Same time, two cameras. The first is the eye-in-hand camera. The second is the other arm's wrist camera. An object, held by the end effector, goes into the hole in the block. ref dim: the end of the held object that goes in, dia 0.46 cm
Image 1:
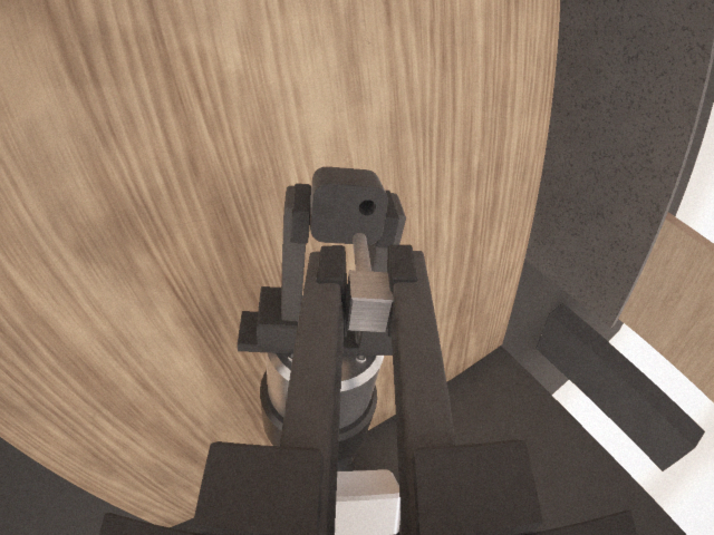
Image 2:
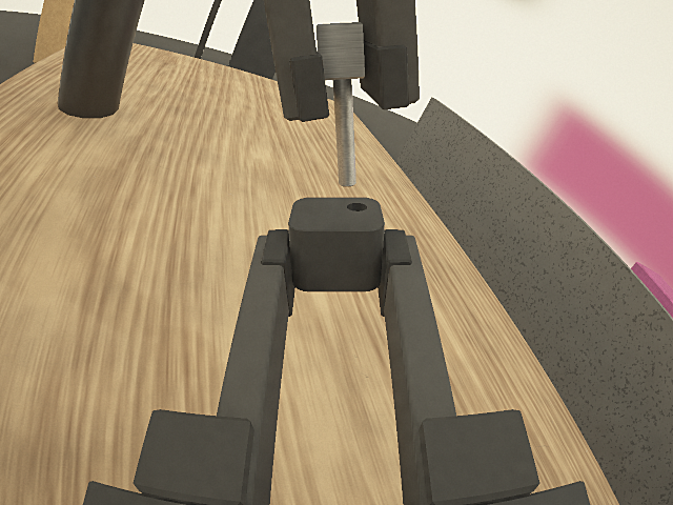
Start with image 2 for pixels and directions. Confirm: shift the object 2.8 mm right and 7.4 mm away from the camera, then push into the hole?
Not yet. Tilt the object's tail end 3.2 degrees right, pivoting on its tip. Then make that move, and guide it straight in.
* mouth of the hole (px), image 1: [367, 207]
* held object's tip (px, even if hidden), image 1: [359, 238]
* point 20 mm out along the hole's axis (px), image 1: [376, 233]
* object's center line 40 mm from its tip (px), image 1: [369, 312]
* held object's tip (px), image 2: [347, 184]
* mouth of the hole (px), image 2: [357, 206]
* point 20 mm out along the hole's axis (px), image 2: [358, 140]
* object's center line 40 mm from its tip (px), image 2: [339, 30]
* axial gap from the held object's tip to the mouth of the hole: 9.8 mm
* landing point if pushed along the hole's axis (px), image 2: [347, 217]
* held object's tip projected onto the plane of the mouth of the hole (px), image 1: [356, 225]
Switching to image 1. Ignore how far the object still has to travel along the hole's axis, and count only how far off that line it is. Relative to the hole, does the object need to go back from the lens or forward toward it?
Forward toward the lens, 5.5 mm.
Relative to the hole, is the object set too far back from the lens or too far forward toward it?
Too far back from the lens, 5.5 mm.
